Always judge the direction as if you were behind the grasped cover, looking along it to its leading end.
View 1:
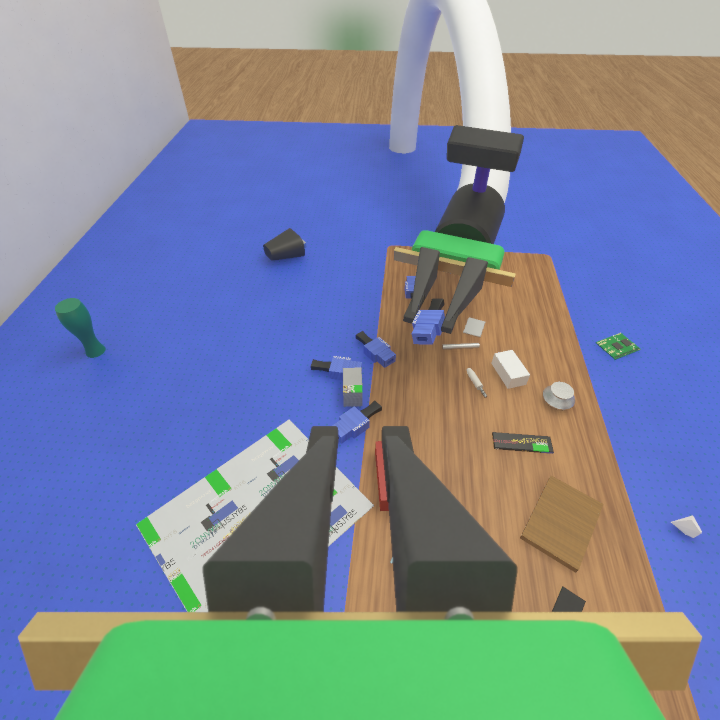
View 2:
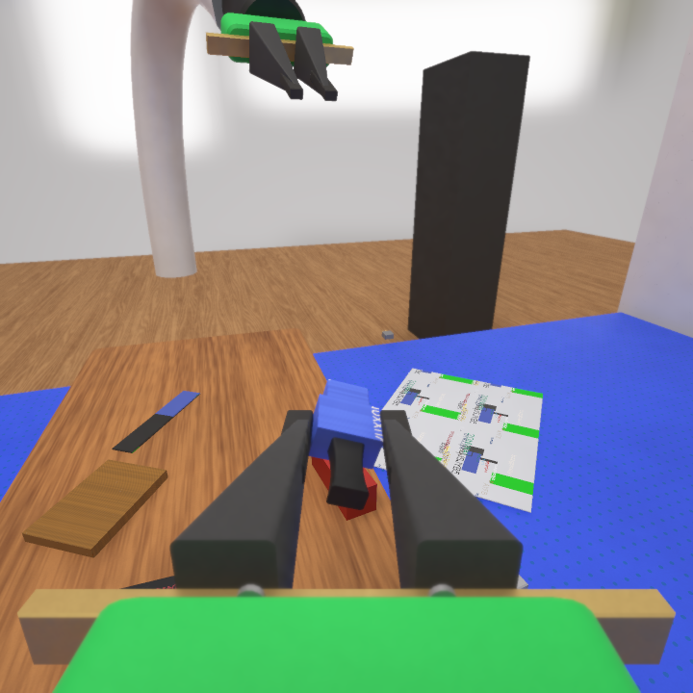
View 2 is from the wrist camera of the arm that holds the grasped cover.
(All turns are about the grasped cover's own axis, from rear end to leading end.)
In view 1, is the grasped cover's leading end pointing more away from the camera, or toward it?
toward

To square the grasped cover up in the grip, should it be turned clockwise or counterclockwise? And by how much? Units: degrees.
counterclockwise, 16 deg
